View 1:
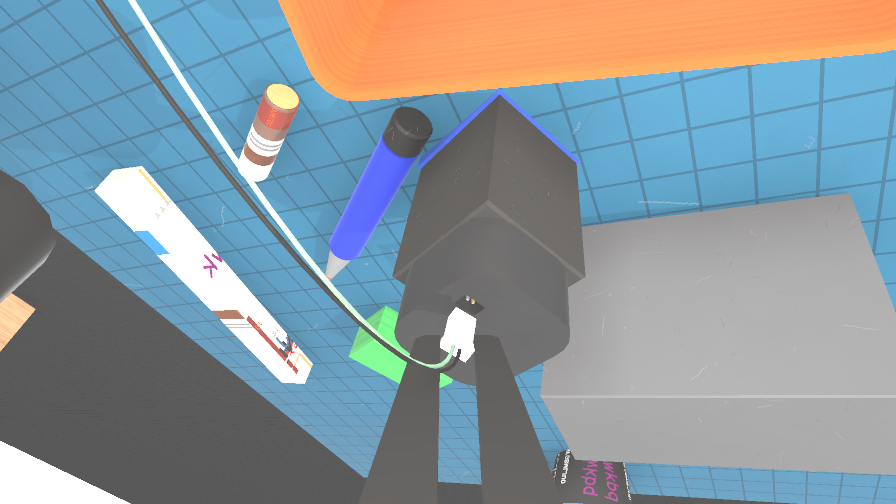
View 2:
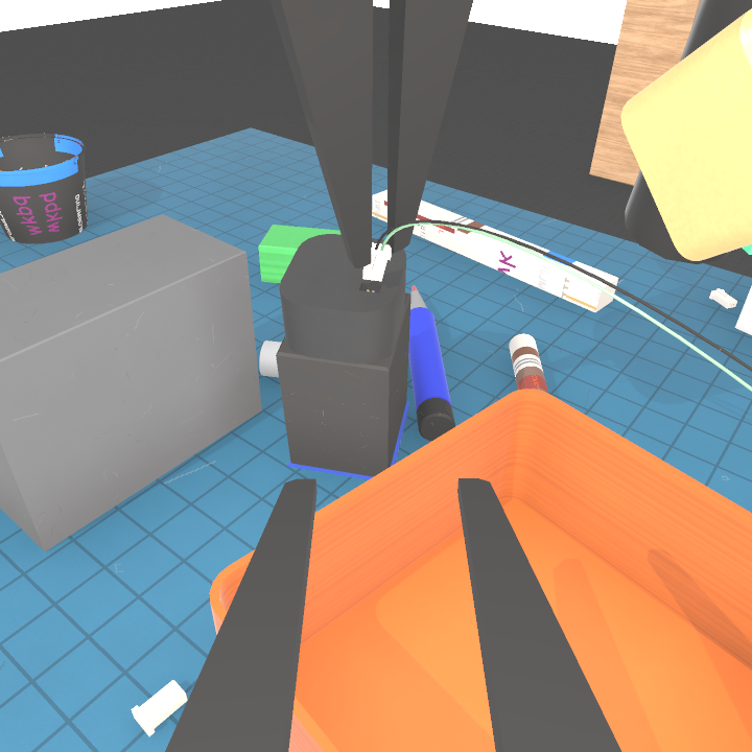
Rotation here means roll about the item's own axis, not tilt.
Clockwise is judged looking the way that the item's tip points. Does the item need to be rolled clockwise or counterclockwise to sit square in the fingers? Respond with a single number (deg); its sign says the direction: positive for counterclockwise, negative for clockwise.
32
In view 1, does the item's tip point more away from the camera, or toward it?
Away
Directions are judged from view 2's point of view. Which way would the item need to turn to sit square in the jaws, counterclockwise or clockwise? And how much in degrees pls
32 deg counterclockwise
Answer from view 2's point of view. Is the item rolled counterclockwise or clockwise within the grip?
Clockwise
